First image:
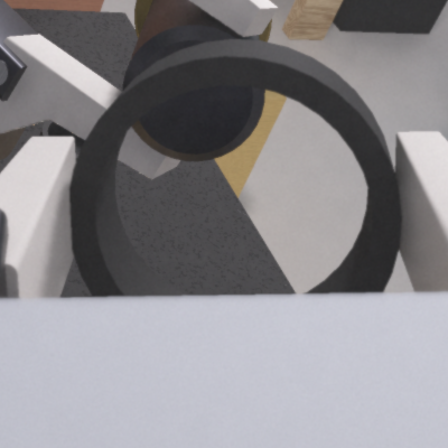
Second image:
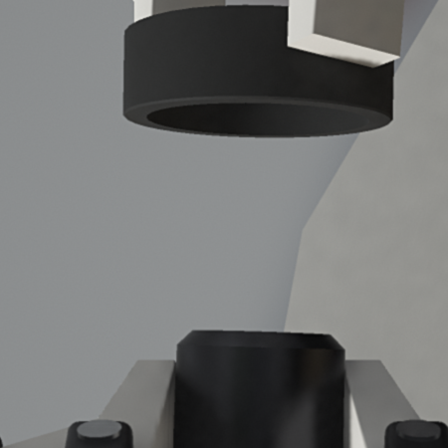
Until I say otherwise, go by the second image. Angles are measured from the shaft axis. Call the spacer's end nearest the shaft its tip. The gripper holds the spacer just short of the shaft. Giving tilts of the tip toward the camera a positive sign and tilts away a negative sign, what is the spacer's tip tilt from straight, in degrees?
-6°
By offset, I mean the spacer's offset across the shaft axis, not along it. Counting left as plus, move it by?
-1.4 mm
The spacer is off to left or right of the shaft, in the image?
Left
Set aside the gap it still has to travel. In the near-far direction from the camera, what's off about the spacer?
It's too far from the camera.
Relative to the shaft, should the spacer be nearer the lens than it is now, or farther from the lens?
Nearer
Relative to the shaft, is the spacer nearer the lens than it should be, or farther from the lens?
Farther
